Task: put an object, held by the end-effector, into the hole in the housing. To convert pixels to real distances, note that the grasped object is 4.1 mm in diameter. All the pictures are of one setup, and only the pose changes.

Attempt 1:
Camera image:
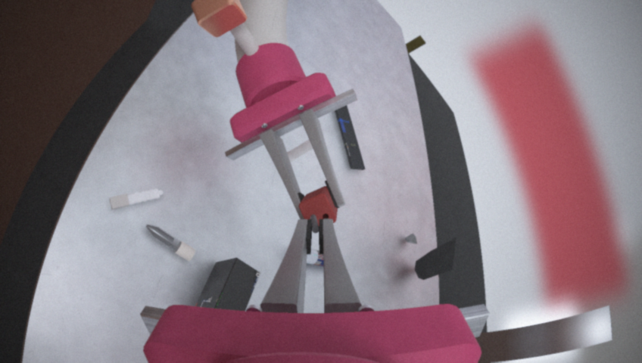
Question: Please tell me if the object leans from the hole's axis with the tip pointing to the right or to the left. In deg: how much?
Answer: left, 6 deg

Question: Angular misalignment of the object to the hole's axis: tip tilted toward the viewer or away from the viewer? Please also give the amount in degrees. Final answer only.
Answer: away, 9 deg

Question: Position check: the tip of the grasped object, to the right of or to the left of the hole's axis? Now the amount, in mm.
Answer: left, 8.0 mm

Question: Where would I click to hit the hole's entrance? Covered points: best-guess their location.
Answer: [325, 216]

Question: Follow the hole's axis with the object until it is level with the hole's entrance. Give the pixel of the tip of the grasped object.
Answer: [313, 217]

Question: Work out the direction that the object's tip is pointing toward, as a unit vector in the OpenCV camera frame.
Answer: [-0.06, -0.03, 1.00]

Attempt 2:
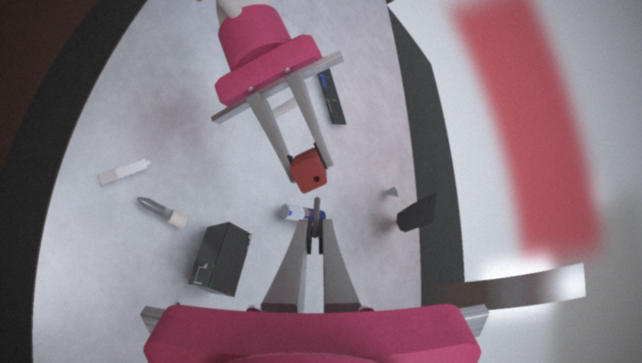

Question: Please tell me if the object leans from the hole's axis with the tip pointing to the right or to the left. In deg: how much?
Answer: right, 1 deg

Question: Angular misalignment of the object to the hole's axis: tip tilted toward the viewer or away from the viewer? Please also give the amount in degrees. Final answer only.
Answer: toward, 4 deg

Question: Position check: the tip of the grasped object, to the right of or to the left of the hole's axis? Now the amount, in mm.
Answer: right, 1.1 mm

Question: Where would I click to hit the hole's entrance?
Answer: [316, 179]

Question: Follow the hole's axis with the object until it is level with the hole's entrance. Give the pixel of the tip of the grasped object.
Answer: [317, 192]

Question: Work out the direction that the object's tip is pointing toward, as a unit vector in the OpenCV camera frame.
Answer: [0.02, -0.39, 0.92]

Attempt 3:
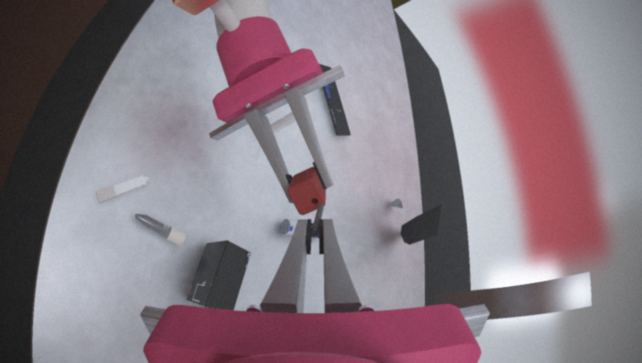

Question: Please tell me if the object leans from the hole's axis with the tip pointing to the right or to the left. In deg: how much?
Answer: right, 4 deg

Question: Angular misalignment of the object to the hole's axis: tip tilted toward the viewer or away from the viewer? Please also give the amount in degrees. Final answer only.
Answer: away, 2 deg

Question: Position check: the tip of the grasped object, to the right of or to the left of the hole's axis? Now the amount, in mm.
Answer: right, 4.9 mm

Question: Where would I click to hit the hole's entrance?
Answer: [314, 201]

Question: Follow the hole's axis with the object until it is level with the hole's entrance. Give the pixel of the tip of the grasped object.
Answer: [321, 204]

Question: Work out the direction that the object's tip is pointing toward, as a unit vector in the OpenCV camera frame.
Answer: [0.09, -0.26, 0.96]
